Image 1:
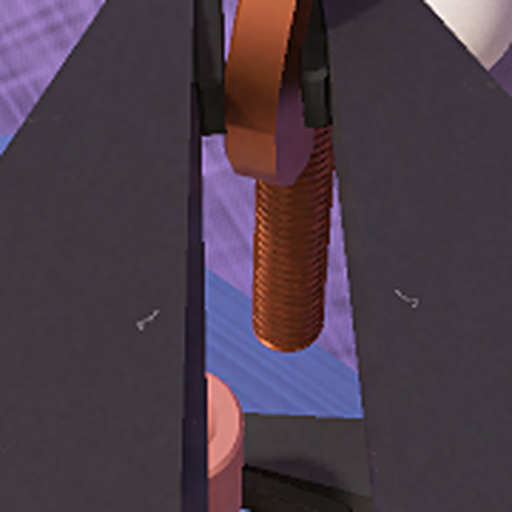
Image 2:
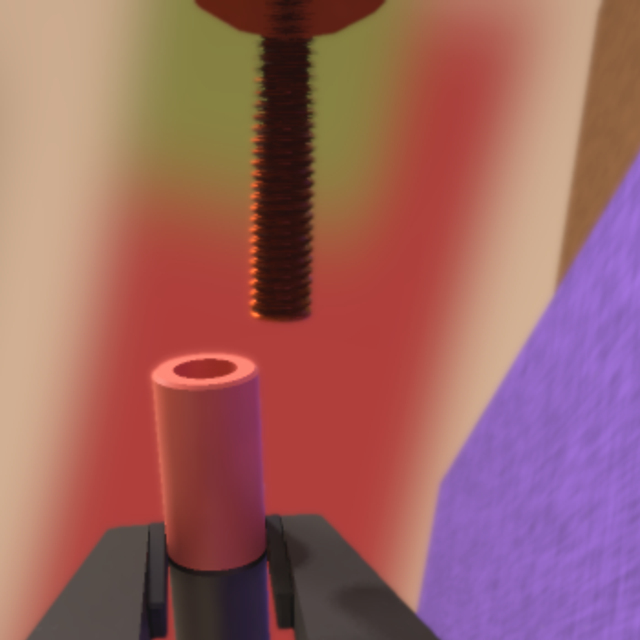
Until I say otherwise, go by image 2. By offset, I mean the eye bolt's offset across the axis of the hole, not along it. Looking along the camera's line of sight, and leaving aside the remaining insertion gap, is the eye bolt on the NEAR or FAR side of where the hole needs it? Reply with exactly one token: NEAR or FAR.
NEAR

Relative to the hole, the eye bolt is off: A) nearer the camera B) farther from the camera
A

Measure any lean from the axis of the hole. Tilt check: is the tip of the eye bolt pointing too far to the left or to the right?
left

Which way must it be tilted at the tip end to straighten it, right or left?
right

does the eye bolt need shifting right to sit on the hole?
no

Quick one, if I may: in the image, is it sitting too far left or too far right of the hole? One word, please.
right
